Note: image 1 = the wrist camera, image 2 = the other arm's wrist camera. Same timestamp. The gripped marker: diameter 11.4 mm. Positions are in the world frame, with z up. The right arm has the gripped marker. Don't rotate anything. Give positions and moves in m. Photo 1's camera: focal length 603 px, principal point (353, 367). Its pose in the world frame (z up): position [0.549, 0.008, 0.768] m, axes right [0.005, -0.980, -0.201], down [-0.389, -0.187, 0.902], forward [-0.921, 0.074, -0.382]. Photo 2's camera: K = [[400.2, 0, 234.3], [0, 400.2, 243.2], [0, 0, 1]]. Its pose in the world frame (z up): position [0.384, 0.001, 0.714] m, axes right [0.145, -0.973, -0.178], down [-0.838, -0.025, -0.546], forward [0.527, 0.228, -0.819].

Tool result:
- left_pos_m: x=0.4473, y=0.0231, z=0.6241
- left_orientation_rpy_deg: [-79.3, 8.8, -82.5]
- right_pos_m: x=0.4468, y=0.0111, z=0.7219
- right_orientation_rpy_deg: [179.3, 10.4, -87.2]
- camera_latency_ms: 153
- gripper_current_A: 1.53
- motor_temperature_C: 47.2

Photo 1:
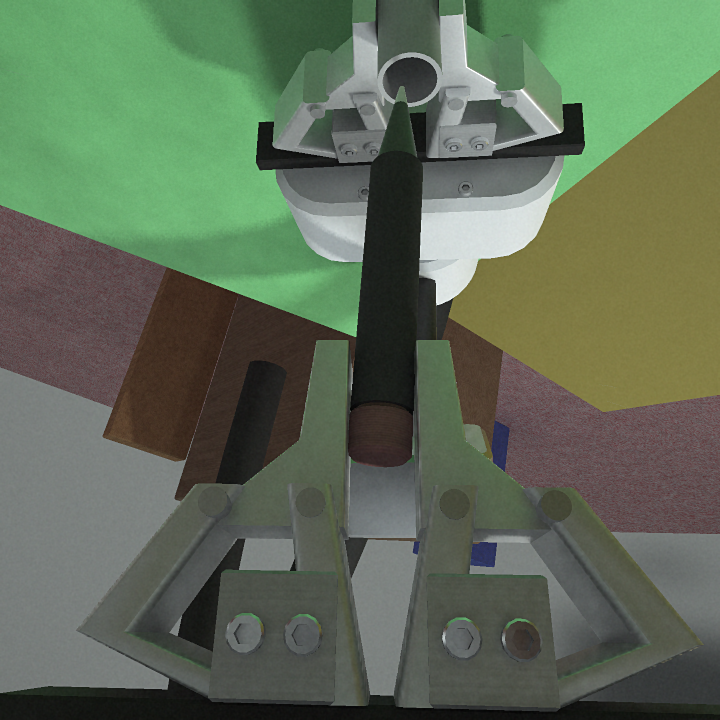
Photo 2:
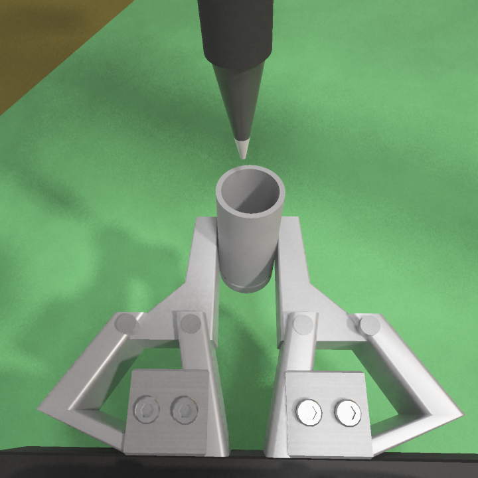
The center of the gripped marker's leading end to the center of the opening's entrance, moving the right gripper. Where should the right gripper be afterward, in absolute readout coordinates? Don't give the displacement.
x=0.4431, y=0.0100, z=0.7153
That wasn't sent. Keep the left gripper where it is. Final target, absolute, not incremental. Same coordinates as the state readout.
x=0.4473, y=0.0231, z=0.6241
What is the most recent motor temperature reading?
47.2 C
